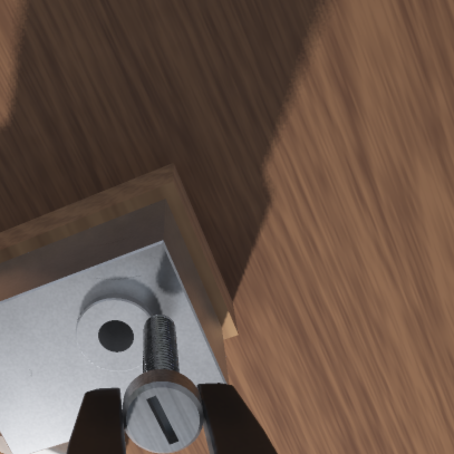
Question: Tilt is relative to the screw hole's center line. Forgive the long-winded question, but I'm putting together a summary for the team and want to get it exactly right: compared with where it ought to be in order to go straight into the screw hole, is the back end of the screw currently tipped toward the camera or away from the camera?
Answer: Toward

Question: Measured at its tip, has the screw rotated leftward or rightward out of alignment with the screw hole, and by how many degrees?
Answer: Leftward, 2°

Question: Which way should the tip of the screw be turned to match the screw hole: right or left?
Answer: Right

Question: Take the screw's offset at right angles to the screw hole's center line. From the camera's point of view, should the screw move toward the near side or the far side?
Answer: Toward the far side.

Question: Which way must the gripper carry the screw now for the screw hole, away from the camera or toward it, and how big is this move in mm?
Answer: Away from the camera, 5.0 mm.

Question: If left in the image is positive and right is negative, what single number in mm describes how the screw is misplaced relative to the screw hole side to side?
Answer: -10.4 mm
